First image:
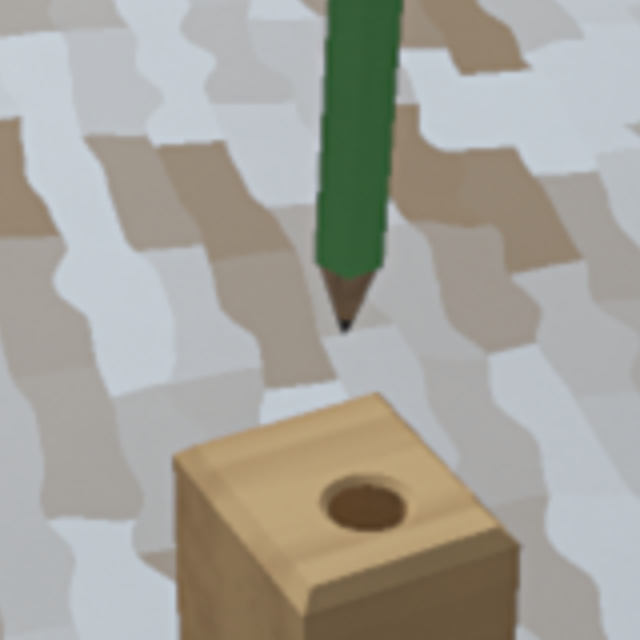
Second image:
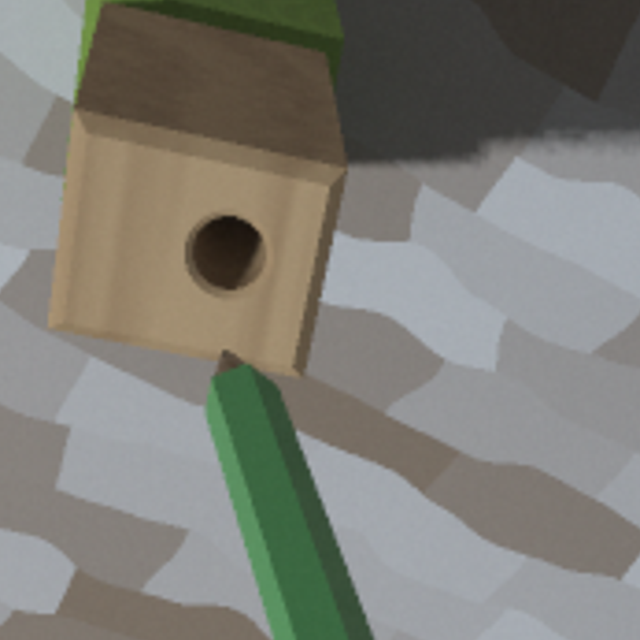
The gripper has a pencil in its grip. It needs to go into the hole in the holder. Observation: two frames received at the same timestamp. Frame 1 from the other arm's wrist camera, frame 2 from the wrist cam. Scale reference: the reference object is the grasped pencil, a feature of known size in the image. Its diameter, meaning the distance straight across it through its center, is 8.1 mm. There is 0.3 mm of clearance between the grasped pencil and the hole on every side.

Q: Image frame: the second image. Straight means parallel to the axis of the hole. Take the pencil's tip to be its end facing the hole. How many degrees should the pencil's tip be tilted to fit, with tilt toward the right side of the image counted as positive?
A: 9°

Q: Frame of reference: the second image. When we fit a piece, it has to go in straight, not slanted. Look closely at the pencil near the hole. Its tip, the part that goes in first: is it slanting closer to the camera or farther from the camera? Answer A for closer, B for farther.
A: A

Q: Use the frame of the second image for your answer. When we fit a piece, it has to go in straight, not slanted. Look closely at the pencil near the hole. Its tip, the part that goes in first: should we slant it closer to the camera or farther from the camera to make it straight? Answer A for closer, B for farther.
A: B

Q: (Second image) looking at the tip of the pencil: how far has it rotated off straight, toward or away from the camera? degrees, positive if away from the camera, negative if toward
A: -4°

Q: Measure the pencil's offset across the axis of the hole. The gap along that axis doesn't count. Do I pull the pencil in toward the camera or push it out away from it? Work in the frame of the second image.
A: Pull it in toward the camera, 3.0 mm.
